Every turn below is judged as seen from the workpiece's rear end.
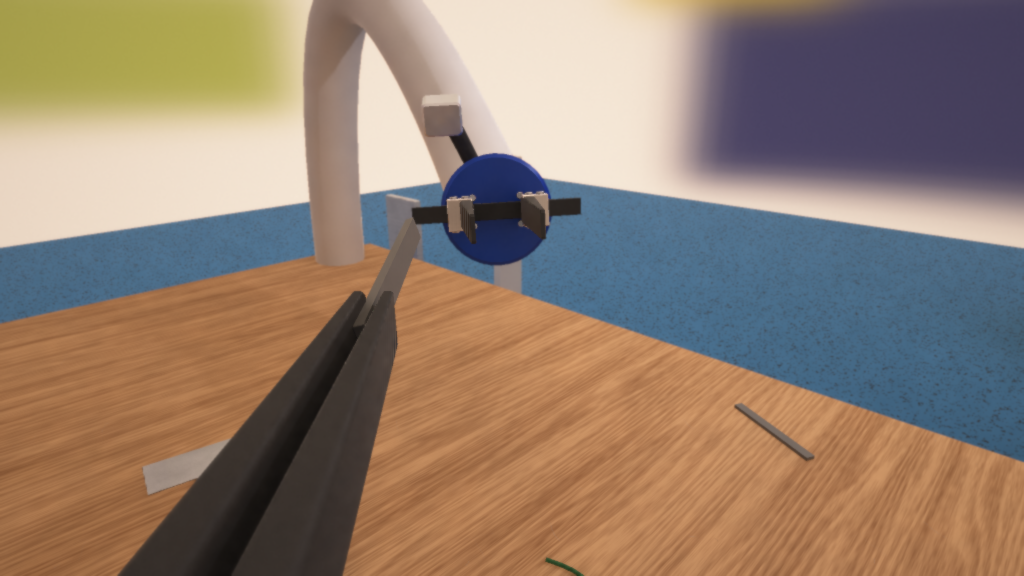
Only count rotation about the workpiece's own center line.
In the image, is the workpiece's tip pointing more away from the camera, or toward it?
away
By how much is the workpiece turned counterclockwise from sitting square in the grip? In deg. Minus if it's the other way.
17
